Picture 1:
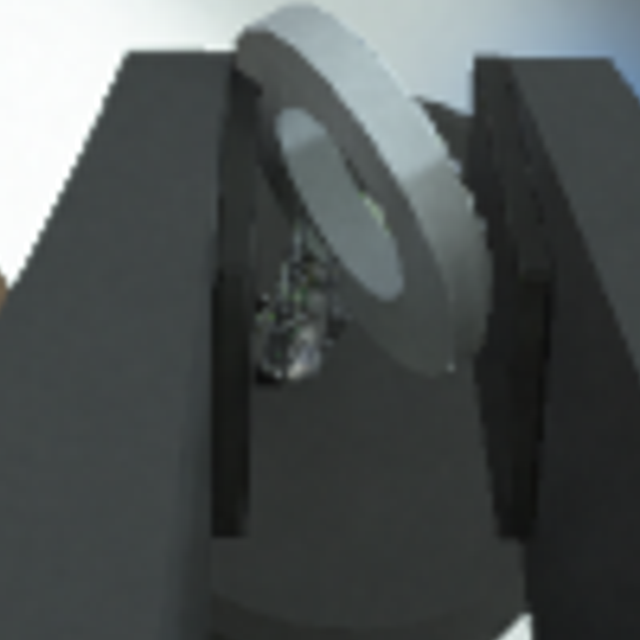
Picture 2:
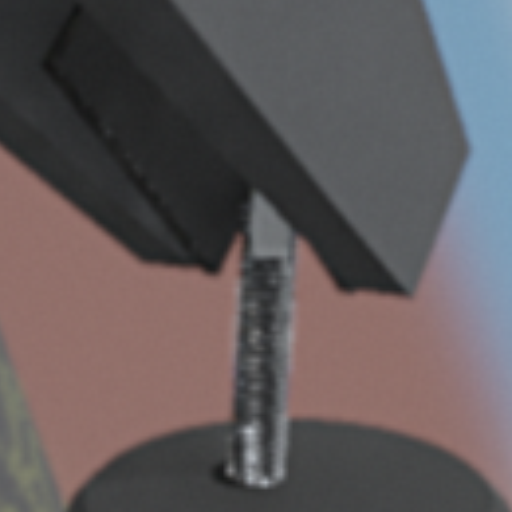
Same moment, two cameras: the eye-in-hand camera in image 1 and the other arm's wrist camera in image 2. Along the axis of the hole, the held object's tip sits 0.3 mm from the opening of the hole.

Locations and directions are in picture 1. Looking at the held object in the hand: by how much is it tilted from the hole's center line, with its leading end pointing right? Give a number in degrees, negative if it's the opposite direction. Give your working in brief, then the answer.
Leading end at (289, 345)
30 mm back along its center line: (361, 194)
If it were straight, that would be at (323, 186)
The difference has a component of 38.2 px right
At about 19.43 px/mm, that's 38.2 / 19.43 = 2.0 mm
Its rear end leans asin(2.0 / 30) = 4° that way, so its leading end points left
So: -4
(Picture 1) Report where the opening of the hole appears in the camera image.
(266, 341)
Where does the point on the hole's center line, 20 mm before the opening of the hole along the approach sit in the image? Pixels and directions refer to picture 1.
(283, 243)
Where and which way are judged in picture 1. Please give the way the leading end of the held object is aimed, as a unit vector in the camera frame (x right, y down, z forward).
[-0.11, 0.45, 0.89]
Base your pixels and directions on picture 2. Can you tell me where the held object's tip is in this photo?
(255, 474)
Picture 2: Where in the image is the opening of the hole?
(242, 473)
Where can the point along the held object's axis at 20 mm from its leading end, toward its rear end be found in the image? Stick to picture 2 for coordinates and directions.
(268, 256)
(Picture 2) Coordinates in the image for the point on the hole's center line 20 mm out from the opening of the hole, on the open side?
(243, 253)
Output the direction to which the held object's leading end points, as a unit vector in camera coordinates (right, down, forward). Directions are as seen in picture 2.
[-0.05, 0.91, 0.41]
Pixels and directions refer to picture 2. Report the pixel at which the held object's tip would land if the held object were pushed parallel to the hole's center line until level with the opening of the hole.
(255, 477)
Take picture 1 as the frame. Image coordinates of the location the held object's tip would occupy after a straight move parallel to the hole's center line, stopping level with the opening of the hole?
(289, 346)
